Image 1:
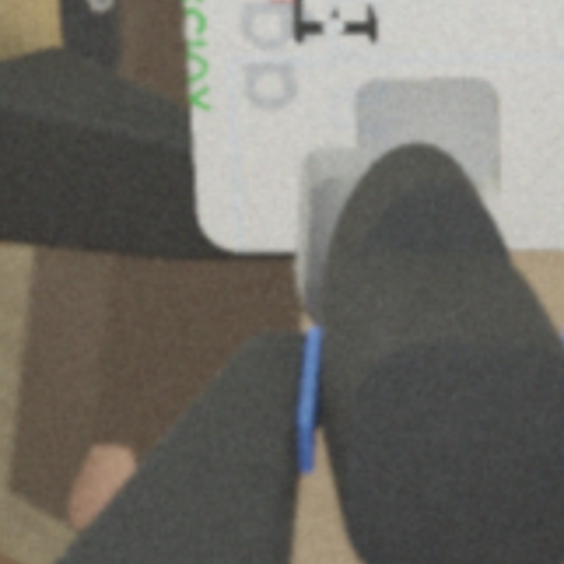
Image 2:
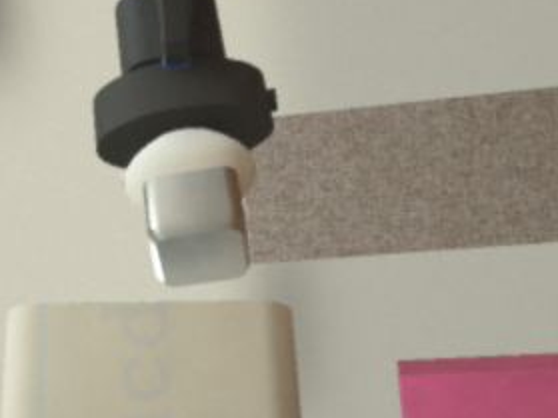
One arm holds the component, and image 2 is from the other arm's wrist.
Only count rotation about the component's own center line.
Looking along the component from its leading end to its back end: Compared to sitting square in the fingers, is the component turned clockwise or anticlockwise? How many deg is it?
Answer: anticlockwise, 5 degrees
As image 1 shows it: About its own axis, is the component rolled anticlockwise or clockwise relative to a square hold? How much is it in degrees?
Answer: clockwise, 5 degrees
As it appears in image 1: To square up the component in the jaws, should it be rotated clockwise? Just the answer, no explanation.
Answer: no
